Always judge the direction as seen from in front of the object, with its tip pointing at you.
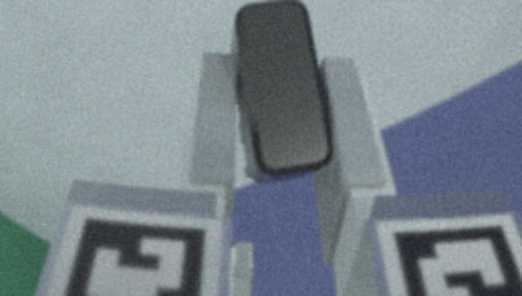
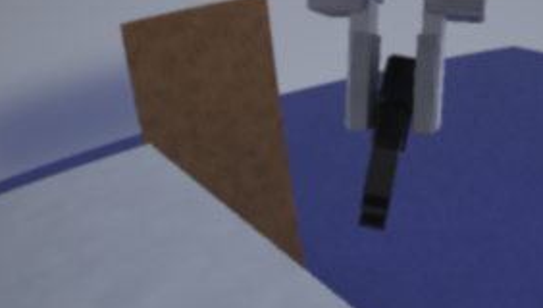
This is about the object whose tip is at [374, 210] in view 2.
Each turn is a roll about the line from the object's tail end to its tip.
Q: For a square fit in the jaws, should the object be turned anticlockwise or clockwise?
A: Anticlockwise
